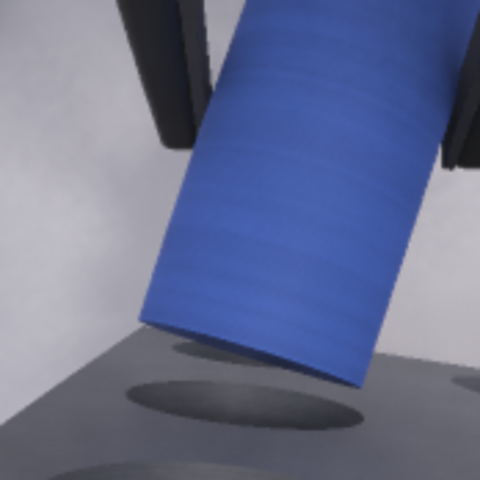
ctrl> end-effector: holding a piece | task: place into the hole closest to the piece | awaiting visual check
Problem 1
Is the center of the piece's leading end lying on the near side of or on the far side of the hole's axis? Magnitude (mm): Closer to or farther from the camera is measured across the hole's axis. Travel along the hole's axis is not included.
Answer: Unclear from this view: probably between 10.0 mm to the near side and 0.0 mm. A closer look or another angle would help.
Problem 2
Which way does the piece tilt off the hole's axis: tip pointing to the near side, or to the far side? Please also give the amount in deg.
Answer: 10° to the near side
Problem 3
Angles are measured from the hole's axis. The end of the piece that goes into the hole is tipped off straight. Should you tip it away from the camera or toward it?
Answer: away
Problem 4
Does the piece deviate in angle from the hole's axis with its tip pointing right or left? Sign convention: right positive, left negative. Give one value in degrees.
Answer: -11
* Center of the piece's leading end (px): x=250, y=353
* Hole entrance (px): x=245, y=402
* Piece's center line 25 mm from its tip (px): x=305, y=183
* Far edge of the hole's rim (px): x=247, y=384
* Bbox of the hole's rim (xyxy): [125, 380, 364, 429]
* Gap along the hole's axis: 7.4 mm
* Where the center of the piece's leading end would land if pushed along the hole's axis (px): x=244, y=406
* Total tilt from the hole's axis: 15°
